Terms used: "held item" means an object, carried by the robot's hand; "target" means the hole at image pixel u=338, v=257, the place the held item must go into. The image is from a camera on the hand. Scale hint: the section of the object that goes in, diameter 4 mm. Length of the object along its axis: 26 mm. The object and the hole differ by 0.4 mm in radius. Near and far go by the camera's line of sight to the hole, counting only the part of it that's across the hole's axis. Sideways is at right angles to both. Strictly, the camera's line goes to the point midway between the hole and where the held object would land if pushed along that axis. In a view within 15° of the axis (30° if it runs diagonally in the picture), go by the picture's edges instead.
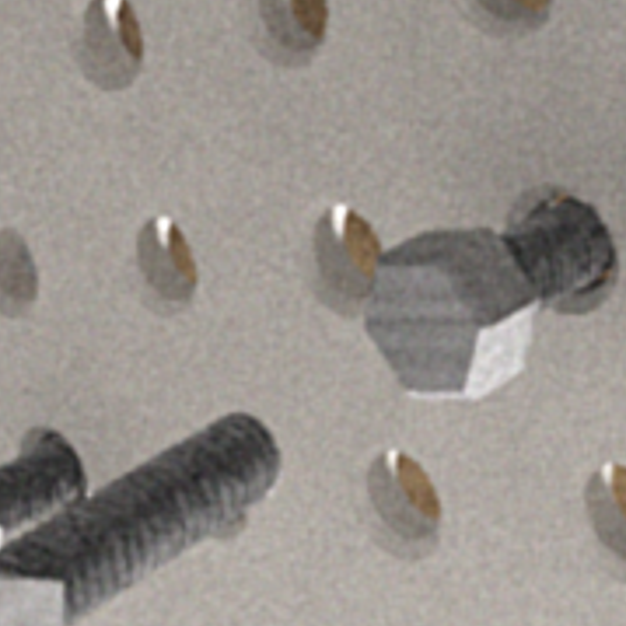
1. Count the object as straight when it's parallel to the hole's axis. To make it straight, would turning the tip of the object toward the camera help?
Yes

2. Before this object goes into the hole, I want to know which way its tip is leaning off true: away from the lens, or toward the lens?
Away from the lens

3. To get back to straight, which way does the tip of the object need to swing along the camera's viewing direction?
Toward the camera

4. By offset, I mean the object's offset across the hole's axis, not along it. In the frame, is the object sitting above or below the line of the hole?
Below

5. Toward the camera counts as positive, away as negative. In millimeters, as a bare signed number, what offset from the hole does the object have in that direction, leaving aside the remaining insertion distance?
3.1

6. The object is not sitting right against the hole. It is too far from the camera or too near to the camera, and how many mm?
Too near to the camera, by 3.1 mm.

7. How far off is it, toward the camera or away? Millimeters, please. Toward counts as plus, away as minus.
+3.1 mm
